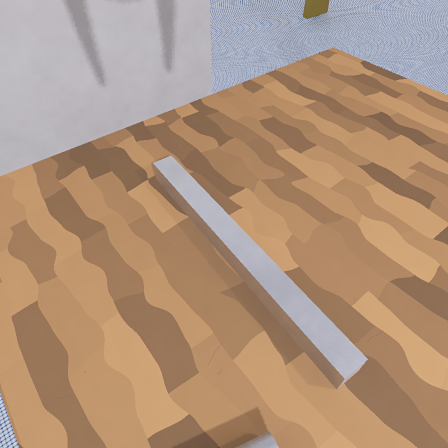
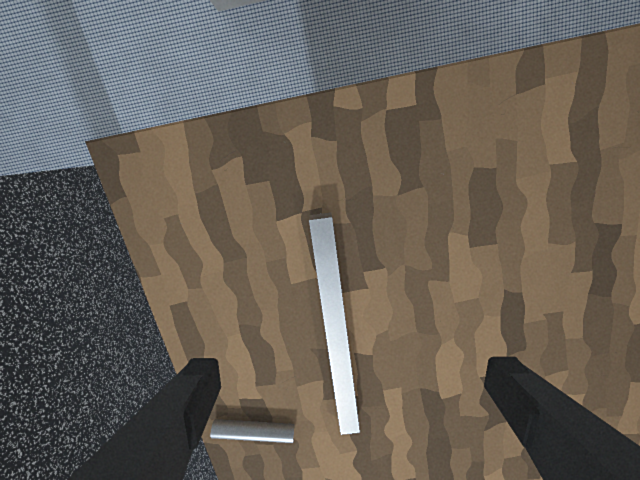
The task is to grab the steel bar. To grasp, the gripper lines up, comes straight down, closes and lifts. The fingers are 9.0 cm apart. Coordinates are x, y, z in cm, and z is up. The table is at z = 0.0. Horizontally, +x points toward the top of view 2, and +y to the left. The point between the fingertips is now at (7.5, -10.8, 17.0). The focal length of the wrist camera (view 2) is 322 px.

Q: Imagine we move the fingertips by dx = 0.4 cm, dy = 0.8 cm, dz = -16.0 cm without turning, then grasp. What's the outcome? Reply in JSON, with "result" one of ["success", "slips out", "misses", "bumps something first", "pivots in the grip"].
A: {"result": "pivots in the grip"}
